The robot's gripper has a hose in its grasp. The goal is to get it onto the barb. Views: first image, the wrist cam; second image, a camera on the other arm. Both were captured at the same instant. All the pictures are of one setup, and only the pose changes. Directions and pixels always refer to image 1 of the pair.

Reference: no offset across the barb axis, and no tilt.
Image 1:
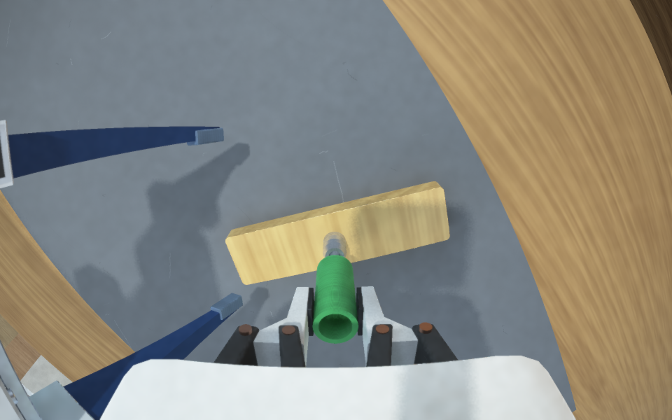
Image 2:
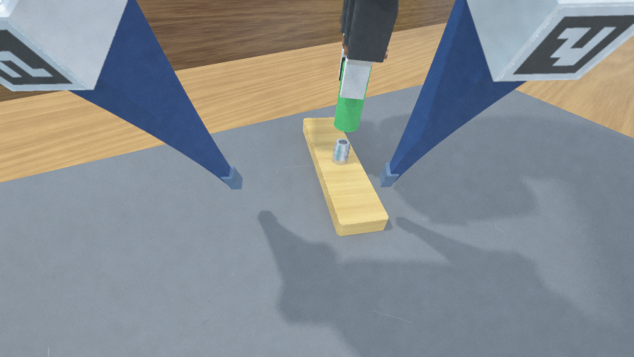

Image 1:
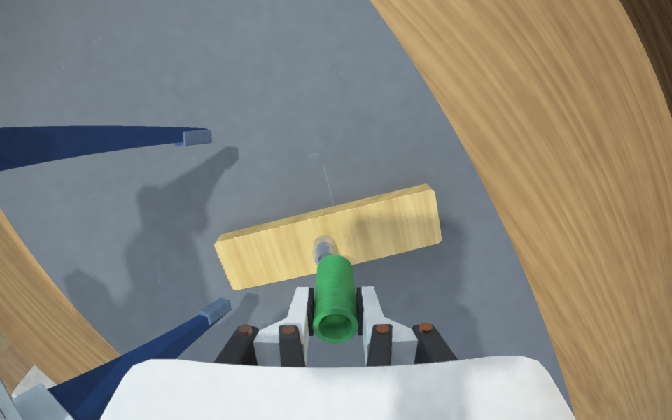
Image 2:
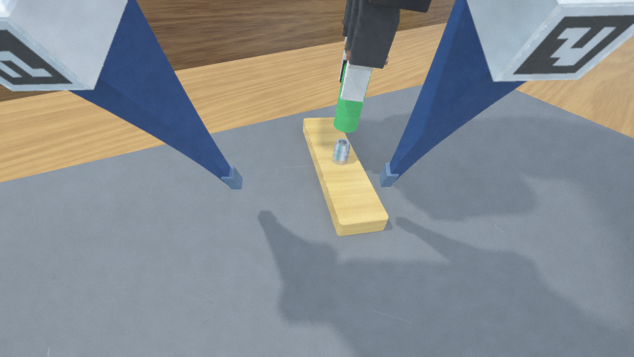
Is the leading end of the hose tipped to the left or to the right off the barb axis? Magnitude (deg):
right, 1.0°
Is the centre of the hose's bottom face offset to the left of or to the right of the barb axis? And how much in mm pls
right, 5.2 mm
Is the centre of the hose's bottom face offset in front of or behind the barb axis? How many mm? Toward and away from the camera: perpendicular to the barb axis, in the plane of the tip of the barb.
behind, 0.1 mm
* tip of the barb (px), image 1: x=324, y=260
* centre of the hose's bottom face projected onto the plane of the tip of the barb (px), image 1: x=334, y=260
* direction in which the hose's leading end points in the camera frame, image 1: [-0.01, -0.37, 0.93]
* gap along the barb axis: 11.0 mm

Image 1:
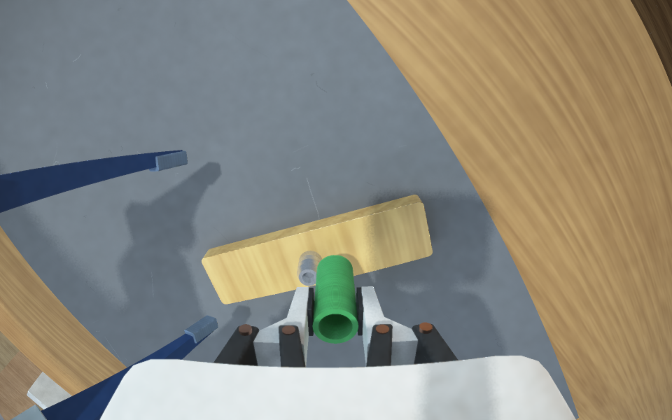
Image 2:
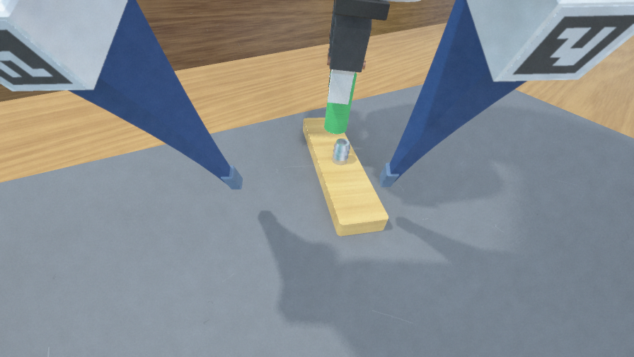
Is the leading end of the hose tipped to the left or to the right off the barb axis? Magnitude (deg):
left, 0.6°
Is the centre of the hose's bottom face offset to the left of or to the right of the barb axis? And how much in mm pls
right, 13.0 mm
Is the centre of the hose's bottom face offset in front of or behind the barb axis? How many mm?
in front, 7.5 mm
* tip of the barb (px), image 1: x=308, y=277
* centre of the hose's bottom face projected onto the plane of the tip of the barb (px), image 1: x=334, y=267
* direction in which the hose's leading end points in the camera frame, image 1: [-0.01, -0.37, 0.93]
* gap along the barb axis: 3.2 mm

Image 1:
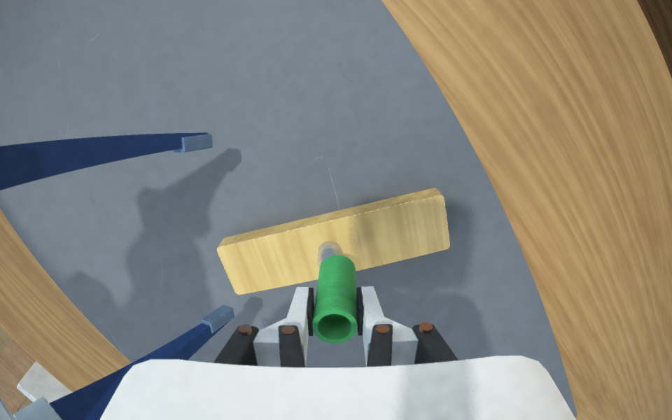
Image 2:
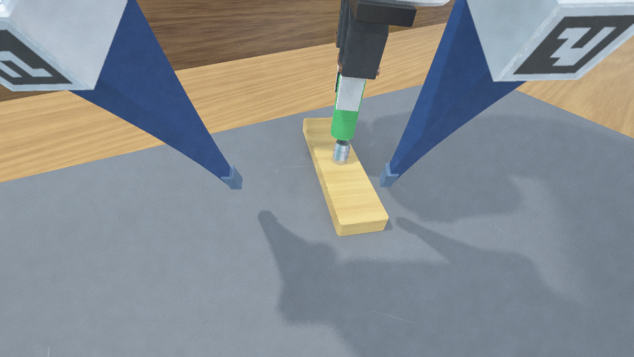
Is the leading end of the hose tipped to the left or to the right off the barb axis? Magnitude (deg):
right, 2.1°
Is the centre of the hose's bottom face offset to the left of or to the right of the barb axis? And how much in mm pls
right, 4.0 mm
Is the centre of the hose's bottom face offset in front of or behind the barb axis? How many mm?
in front, 1.4 mm
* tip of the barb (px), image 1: x=329, y=267
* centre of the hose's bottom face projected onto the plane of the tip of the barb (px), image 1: x=337, y=265
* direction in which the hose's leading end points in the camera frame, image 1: [0.03, -0.38, 0.93]
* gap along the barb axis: 4.9 mm

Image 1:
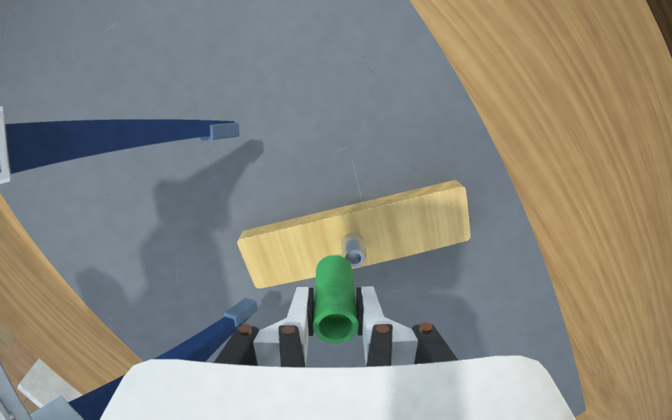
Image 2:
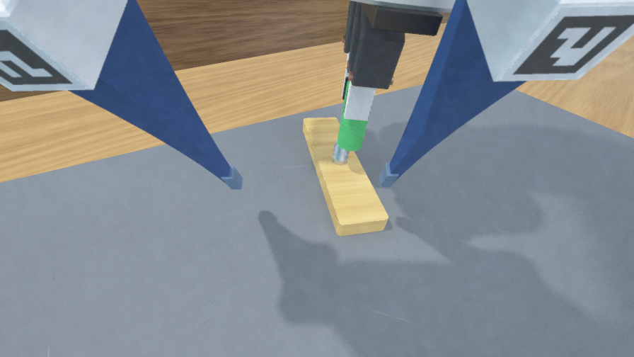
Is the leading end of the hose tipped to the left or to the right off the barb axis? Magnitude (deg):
left, 0.5°
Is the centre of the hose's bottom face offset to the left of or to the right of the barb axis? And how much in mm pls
left, 10.8 mm
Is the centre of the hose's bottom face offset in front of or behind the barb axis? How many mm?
behind, 2.5 mm
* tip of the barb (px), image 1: x=354, y=258
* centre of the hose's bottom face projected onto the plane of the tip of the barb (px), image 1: x=333, y=264
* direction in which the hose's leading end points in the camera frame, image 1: [-0.02, -0.37, 0.93]
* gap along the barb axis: 6.0 mm
